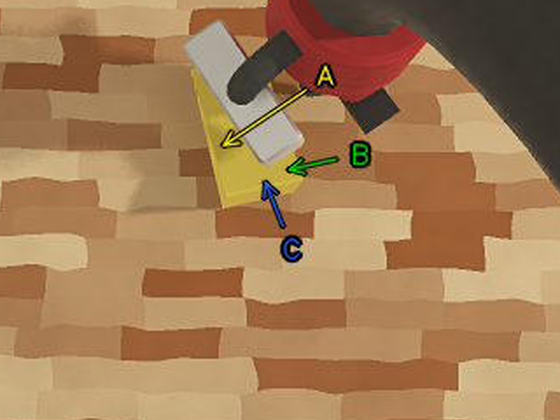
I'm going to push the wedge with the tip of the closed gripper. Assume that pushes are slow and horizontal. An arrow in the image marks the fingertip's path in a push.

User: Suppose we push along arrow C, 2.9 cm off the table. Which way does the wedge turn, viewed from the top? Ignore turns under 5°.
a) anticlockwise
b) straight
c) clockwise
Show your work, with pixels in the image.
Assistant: The push goes from (282, 226) to (265, 182).
In the image, it goes mostly up.
The center of mass is at (248, 146). Projected to the push's height, it's at (250, 142).
The push's line passes through the center of mass.
Pushing up, through the center of mass, slides it with almost no turn.
Answer: b
